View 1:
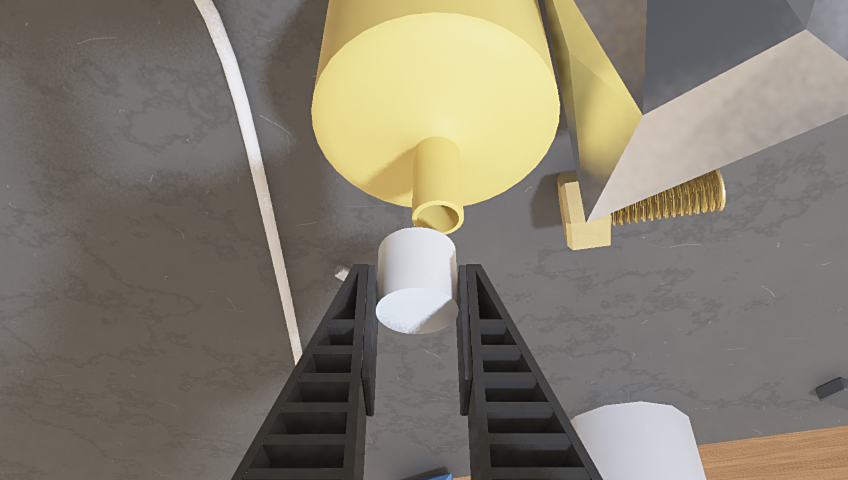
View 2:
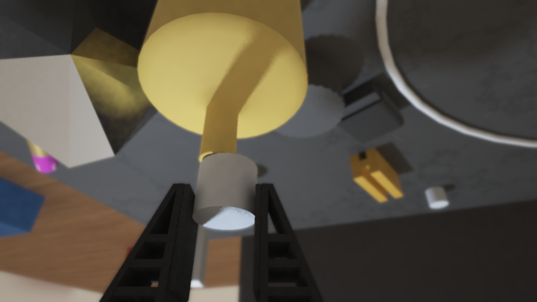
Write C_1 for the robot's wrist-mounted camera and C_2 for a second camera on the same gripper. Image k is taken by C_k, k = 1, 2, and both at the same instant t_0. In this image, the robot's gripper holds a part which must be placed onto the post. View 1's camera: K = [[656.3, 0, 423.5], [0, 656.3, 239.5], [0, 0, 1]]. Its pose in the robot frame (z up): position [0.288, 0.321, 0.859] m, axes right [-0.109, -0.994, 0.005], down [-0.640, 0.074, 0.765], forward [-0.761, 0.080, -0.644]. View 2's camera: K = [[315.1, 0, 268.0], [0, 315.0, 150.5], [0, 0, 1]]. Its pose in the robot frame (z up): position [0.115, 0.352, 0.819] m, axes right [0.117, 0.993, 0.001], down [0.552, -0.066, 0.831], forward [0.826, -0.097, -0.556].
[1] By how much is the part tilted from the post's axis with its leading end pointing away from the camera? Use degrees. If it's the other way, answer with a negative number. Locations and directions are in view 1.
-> 0

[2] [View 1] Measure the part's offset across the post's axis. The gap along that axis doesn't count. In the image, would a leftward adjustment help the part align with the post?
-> No

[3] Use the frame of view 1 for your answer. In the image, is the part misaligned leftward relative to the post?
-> Yes

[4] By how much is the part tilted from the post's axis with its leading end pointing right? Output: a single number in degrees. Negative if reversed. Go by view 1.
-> 0

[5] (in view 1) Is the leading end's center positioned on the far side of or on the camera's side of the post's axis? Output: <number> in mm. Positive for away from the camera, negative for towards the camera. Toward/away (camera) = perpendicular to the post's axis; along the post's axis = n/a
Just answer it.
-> 4

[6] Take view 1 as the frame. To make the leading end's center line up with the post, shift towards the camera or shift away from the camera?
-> towards
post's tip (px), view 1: [437, 219]
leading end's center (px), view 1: [417, 251]
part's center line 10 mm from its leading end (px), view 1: [417, 292]
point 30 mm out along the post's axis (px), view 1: [441, 349]
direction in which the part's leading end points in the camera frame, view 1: [-0.01, -0.77, 0.64]
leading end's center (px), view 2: [228, 167]
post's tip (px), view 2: [217, 161]
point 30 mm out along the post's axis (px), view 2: [205, 268]
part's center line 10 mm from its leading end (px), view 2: [225, 201]
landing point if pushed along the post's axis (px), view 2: [229, 152]
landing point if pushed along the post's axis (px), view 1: [417, 233]

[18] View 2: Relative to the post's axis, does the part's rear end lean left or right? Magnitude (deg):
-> 0°
